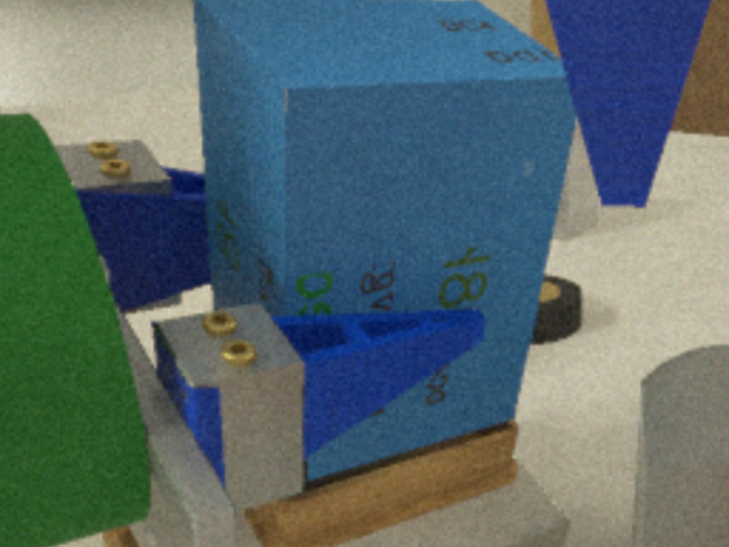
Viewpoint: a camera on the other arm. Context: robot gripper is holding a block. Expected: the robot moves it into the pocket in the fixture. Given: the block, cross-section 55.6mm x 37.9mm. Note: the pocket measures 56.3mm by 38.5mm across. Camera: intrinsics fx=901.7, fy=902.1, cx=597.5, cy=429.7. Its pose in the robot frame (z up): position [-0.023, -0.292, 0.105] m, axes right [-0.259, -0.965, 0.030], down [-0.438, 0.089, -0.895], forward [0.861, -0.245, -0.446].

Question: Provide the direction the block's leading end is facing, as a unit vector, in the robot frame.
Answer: [0.27, 0.12, -0.96]
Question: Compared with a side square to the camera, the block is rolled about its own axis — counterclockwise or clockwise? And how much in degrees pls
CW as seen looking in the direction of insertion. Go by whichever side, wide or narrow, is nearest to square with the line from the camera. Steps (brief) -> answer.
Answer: Across its leading end, its midline runs from (249, 430) to (473, 372)
Square to the camera, that would run from (241, 389) to (490, 408)
So it's rolled about 29° counterclockwise
Answer: Counterclockwise, 29 deg
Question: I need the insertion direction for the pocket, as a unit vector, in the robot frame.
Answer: [0.27, 0.12, -0.95]
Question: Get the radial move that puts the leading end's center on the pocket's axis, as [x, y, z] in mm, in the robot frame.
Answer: [0.2, 0.2, 0.1]
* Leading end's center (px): (370, 399)
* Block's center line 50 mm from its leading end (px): (384, 202)
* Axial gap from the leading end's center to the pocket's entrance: 2.9 mm
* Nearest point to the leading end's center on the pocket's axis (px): (369, 398)
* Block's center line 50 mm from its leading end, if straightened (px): (384, 203)
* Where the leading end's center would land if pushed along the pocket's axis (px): (369, 408)
